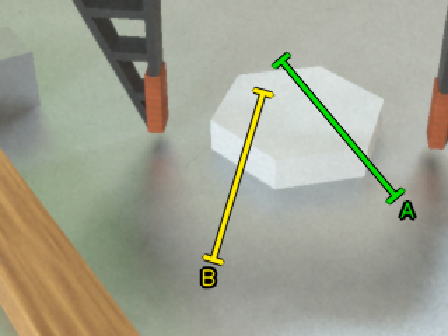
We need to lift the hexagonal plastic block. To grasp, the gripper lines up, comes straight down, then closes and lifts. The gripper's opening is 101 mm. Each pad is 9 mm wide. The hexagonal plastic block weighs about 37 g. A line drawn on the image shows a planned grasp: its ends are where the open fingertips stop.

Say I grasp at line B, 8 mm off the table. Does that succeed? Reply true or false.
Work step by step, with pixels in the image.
Open fingertips: (213, 259) and (263, 92)
Way in: a finger hits the hexagonal plastic block at (279, 77).
Answer: false
